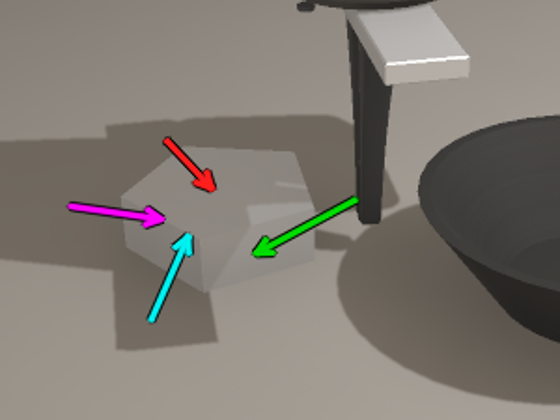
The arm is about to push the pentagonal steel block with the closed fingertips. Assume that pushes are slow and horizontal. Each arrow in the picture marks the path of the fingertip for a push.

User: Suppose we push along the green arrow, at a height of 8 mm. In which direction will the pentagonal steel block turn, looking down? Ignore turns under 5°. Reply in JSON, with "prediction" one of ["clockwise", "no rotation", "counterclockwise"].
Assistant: {"prediction": "clockwise"}
